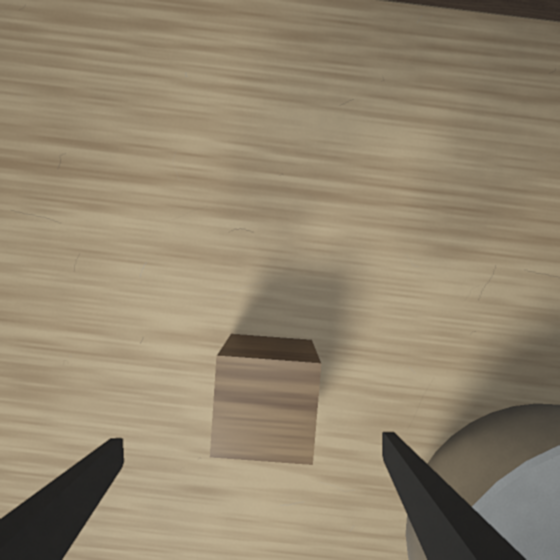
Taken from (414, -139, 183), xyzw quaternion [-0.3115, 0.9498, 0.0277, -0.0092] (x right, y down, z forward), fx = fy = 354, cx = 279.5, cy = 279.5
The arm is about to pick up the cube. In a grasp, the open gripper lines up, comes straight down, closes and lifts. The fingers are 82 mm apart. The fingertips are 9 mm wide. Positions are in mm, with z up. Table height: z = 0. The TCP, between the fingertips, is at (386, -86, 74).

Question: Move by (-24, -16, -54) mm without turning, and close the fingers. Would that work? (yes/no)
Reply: no

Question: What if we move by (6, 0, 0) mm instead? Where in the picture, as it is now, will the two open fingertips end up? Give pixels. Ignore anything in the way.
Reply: (108, 439) and (366, 433)

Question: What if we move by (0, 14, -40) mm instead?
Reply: (146, 425) and (335, 420)

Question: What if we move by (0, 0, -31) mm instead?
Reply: (157, 408) and (359, 403)
